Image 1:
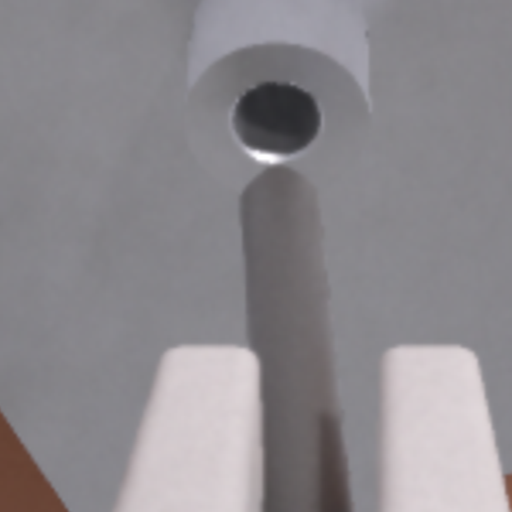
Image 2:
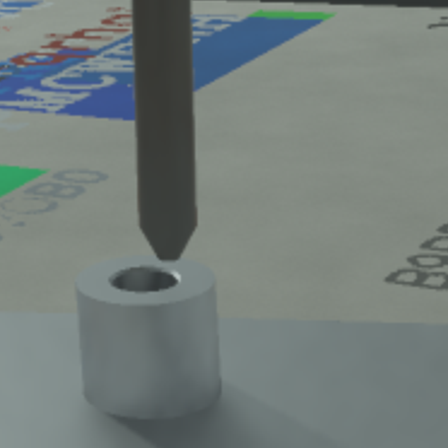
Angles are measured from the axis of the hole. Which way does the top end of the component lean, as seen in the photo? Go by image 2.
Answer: Right
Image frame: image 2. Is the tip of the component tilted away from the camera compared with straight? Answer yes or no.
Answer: no
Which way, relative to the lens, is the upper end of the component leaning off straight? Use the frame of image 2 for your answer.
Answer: Away from the lens
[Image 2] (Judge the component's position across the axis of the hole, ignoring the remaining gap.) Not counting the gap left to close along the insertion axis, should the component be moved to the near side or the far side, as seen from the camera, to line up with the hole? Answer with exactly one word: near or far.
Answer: far
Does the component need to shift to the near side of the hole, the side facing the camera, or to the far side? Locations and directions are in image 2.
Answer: far
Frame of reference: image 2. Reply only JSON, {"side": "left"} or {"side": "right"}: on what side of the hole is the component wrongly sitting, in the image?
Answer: {"side": "right"}
